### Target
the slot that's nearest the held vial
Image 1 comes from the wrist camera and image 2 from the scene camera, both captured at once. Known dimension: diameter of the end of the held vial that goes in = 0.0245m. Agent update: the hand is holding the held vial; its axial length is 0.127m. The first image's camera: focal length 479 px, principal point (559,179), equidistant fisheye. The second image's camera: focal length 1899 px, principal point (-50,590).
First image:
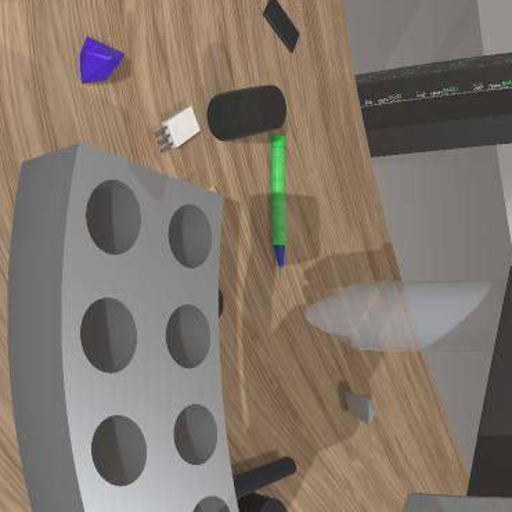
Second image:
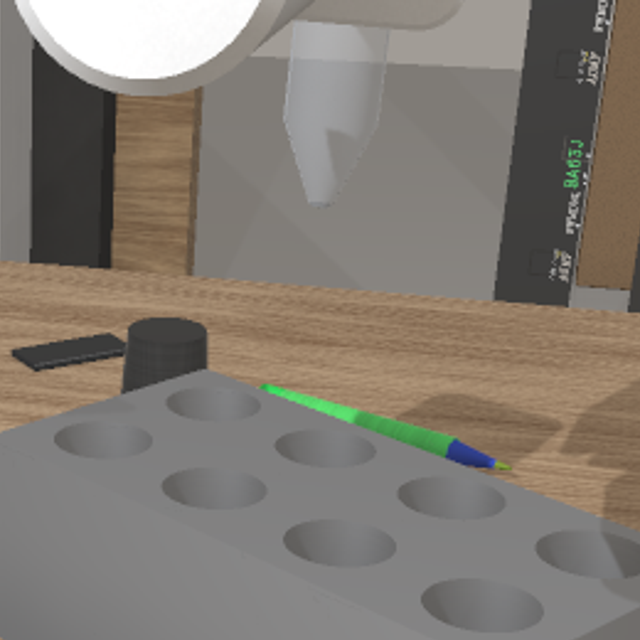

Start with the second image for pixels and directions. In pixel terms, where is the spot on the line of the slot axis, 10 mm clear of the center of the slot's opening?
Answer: (328,414)

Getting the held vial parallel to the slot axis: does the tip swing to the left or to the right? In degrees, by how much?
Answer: right, 2 degrees

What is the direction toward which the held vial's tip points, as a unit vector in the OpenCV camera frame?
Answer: [-0.04, 0.90, 0.43]

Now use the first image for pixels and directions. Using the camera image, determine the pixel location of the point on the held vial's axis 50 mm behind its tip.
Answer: (434,316)

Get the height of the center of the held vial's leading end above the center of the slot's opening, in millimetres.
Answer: 65 mm

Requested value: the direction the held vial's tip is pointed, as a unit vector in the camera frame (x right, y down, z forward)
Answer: [-1.00, 0.06, 0.03]

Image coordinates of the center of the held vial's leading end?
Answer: (309,313)

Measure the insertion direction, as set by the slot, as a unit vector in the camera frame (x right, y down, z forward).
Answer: [-0.99, 0.08, 0.07]

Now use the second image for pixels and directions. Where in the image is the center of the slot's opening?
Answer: (325,448)

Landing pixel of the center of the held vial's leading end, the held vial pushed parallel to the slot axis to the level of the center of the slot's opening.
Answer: (301,430)

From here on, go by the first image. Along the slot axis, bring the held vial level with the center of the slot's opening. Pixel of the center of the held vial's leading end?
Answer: (196,306)

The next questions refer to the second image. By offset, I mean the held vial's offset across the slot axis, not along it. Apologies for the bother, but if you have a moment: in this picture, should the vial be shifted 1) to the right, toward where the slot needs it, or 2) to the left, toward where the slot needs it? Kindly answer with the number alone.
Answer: 1

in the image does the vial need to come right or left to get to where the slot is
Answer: right

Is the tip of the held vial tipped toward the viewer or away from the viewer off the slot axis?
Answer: toward

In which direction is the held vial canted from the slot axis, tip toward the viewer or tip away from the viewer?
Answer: toward

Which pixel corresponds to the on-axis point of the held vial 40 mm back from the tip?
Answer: (338,51)

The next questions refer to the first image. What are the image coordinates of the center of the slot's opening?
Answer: (188,336)

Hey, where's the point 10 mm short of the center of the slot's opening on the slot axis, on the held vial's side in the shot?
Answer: (203,338)

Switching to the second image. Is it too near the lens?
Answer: No

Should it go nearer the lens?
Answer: Yes

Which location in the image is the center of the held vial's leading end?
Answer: (320,204)
